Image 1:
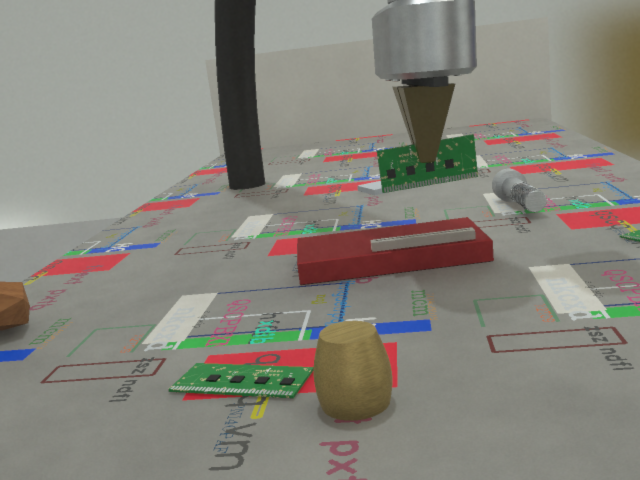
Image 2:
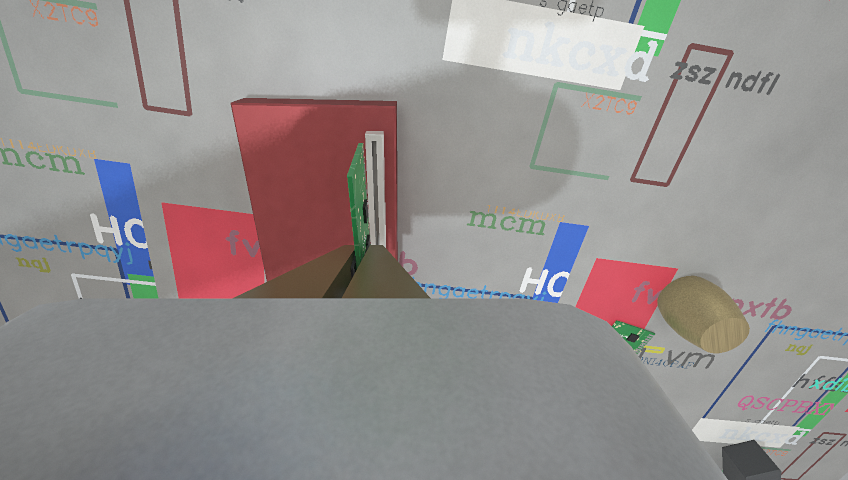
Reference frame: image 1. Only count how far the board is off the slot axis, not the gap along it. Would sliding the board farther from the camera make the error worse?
Yes
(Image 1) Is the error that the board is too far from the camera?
Yes
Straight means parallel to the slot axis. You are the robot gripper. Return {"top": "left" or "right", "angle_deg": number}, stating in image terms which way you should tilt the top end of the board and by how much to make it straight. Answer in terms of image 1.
{"top": "right", "angle_deg": 2}
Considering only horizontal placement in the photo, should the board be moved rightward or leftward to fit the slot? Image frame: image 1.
It should be moved leftward.
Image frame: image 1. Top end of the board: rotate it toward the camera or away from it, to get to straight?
Away
